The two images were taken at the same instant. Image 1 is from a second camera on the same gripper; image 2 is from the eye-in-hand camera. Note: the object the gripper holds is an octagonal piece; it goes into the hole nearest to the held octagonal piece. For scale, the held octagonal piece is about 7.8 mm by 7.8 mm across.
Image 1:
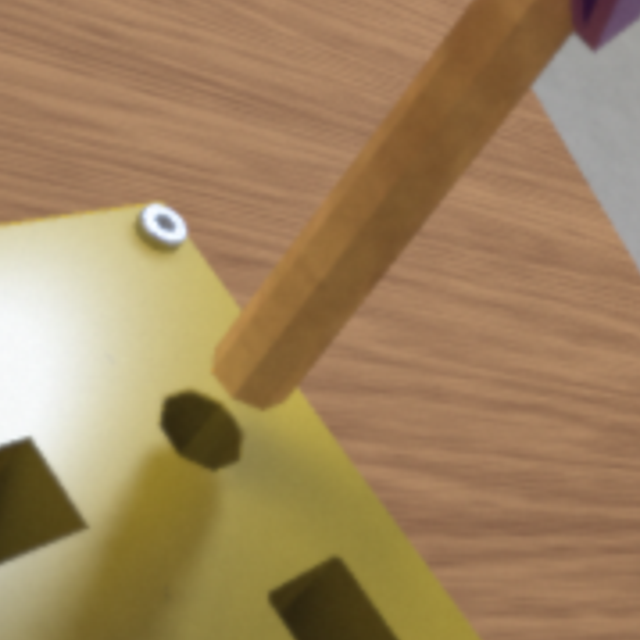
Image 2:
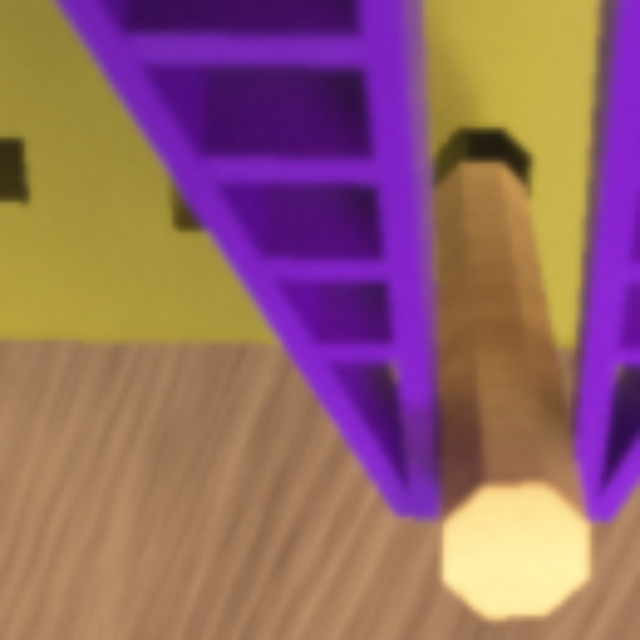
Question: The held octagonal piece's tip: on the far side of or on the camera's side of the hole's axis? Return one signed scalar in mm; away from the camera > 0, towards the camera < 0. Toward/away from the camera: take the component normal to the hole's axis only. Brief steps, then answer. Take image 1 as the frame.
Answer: Image 1: tip at (249, 375), hole at (202, 428)
Image 2: tip at (480, 207), hole at (481, 176)
Let g be the gap along the axis, d the offset away from image 1's camera, and s the offset to the right in image 1
s ≈ 0.1 mm
In image 1 it looks 6.3 mm out along the axis: 0.77 g + 0.64 d = 6.3
In image 2 it looks 2.6 mm out along the axis: 0.29 g + 0.88 d + 0.39 s = 2.6
Solving: g = 7.9 mm, d = 0.3 mm
=> 0.3
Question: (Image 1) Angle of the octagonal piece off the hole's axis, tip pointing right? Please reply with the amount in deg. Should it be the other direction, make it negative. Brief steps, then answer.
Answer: Tip at (249, 375)
30 mm back along its center line: (421, 149)
If it were straight, that would be at (436, 159)
The difference has a component of 17.8 px left
At about 11.27 px/mm, that's 17.8 / 11.27 = 1.6 mm
Its tail end leans asin(1.6 / 30) = 3° that way, so its tip points right
=> 3
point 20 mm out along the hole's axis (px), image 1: (319, 293)
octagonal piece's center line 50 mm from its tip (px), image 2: (503, 435)
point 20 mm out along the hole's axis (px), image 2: (477, 249)
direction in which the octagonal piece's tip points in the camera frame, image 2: [-0.03, -0.45, 0.89]
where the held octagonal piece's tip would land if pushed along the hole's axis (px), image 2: (481, 180)
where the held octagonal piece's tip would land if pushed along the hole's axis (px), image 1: (205, 427)
